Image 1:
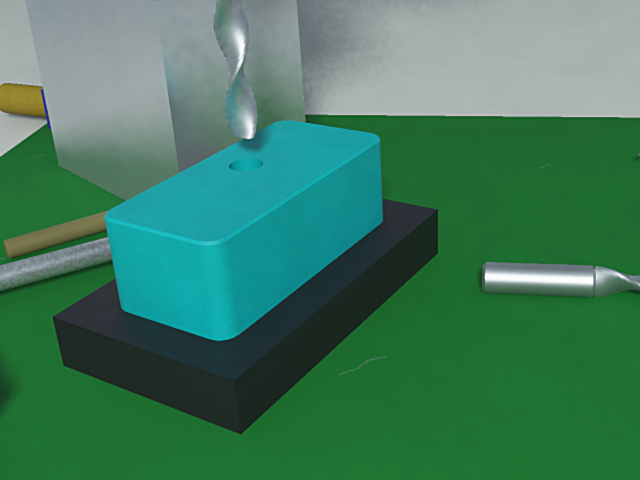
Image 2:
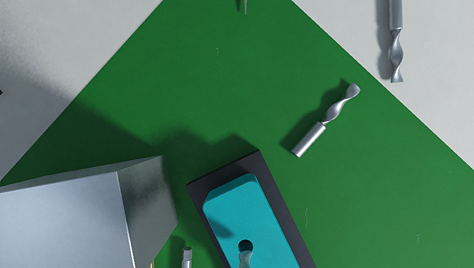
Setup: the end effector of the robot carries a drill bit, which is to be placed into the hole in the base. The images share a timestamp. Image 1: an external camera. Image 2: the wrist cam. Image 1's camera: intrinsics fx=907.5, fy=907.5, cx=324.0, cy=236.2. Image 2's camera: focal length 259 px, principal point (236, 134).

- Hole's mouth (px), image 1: (246, 164)
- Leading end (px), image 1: (242, 134)
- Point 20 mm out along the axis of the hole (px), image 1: (240, 109)
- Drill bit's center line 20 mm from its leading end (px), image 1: (236, 77)
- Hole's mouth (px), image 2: (245, 247)
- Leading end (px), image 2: (245, 254)
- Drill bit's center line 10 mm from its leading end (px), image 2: (245, 261)
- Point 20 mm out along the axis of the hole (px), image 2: (245, 260)
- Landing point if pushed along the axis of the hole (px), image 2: (245, 247)
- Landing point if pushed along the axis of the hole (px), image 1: (246, 164)
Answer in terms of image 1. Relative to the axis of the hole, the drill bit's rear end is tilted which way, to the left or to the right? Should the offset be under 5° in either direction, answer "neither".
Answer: neither
